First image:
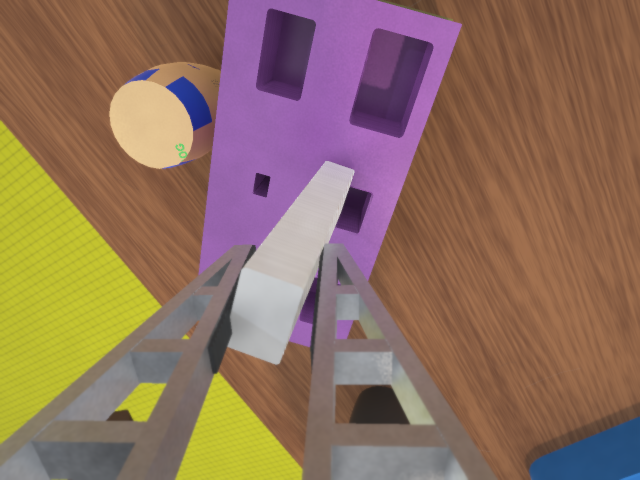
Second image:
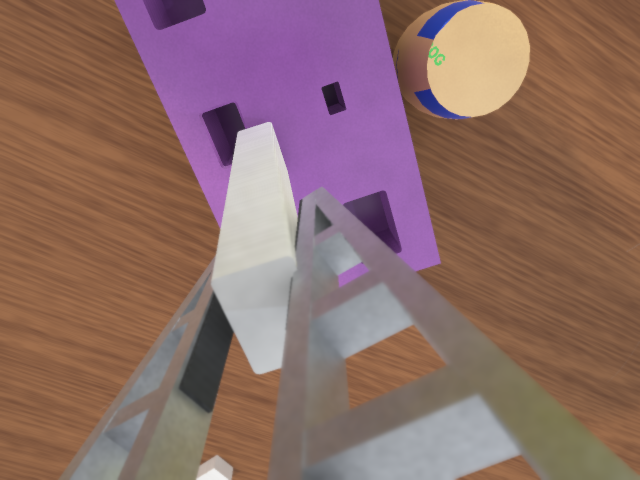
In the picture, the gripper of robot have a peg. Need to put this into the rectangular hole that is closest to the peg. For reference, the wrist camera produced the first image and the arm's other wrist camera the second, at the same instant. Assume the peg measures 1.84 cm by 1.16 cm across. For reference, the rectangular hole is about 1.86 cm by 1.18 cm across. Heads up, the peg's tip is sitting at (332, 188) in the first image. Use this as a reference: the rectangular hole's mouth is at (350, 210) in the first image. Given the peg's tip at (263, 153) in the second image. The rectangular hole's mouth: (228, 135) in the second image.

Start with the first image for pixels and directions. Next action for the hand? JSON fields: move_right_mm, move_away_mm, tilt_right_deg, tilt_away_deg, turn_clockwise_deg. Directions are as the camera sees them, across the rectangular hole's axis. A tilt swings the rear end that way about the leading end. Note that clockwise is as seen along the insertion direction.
{"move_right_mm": 8.9, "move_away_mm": 8.8, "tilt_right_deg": 3, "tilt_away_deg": 5, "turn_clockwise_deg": -2}
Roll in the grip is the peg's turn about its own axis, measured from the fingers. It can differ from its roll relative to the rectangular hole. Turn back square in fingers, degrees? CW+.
-19°
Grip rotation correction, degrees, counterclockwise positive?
+19°
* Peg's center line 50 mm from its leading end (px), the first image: (305, 238)
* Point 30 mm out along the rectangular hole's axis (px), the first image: (342, 248)
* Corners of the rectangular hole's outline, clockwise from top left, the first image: (342, 185), (372, 193), (358, 234), (330, 226)
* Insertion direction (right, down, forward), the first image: [0.15, -0.47, 0.87]
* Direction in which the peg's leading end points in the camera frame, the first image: [0.18, -0.38, 0.91]
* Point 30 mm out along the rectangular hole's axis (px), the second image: (213, 154)
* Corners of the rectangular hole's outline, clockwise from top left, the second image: (200, 113), (234, 101), (256, 156), (223, 167)
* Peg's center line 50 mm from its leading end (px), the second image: (266, 213)
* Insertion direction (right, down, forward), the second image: [-0.06, -0.39, 0.92]
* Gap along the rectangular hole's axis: 3.4 mm
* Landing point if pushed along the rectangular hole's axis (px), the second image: (263, 151)
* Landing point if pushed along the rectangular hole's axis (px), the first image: (334, 184)
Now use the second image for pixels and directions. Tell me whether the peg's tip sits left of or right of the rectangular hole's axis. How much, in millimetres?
Right, 11.3 mm
